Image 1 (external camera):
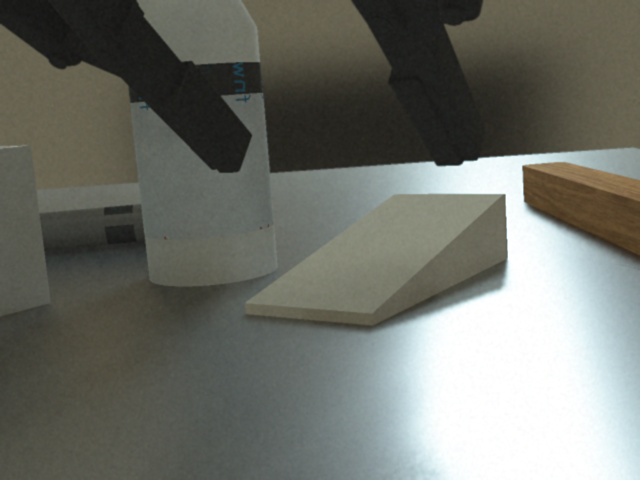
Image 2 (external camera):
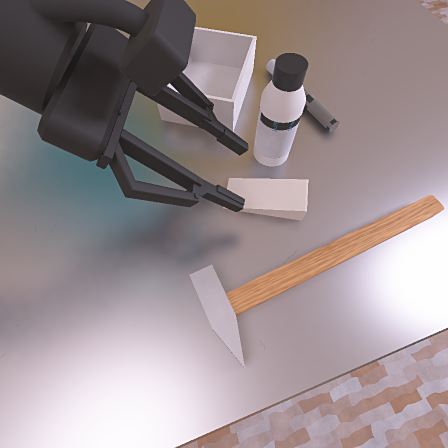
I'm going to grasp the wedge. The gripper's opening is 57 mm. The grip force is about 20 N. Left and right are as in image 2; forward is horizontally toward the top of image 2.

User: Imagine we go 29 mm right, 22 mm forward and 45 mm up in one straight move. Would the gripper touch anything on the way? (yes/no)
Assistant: yes
